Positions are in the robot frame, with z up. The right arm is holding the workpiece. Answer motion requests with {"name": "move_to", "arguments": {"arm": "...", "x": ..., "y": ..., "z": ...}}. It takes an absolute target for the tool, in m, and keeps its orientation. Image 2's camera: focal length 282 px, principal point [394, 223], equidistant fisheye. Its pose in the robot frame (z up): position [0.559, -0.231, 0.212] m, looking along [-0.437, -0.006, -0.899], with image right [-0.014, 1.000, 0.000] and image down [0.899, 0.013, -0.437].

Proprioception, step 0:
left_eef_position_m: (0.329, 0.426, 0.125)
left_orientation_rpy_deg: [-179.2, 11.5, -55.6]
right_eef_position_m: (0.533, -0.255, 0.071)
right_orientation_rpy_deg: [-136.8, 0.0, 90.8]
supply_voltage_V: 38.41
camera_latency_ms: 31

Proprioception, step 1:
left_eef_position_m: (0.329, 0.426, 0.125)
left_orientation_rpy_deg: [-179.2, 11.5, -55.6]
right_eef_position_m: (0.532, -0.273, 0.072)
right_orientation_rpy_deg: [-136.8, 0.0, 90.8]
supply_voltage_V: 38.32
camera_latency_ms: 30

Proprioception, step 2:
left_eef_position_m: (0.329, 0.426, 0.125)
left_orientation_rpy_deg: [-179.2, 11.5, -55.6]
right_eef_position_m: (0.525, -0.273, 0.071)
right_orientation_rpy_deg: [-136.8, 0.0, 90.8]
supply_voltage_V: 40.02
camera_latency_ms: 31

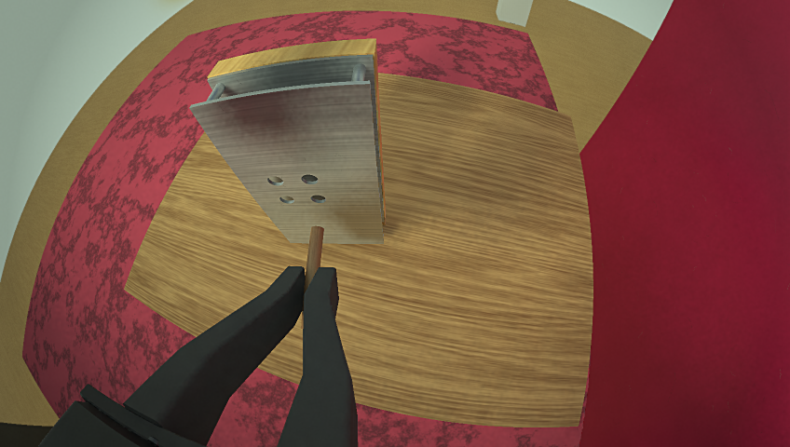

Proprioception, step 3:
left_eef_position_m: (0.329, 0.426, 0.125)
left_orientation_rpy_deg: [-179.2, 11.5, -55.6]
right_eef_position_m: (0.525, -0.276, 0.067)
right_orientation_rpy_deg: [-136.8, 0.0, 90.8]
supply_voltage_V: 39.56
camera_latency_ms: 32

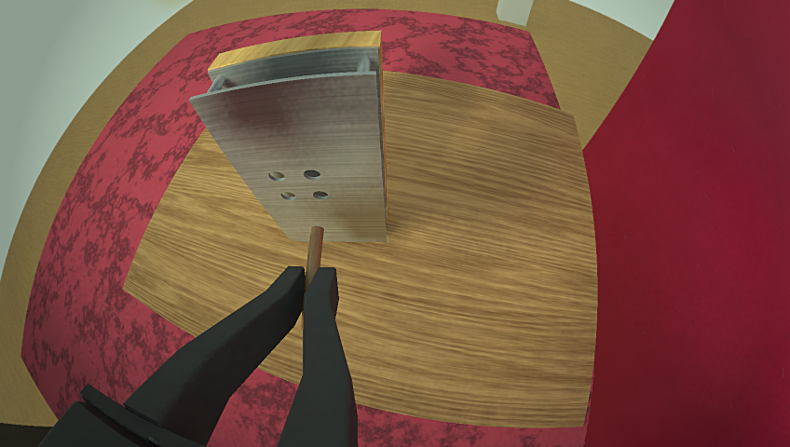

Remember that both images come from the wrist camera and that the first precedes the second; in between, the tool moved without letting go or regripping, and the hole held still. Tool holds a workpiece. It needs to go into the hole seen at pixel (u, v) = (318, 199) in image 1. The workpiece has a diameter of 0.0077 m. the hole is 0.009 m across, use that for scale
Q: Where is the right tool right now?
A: (0.525, -0.276, 0.067)

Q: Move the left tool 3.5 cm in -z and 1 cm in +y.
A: {"name": "move_to", "arguments": {"arm": "left", "x": 0.329, "y": 0.436, "z": 0.090}}
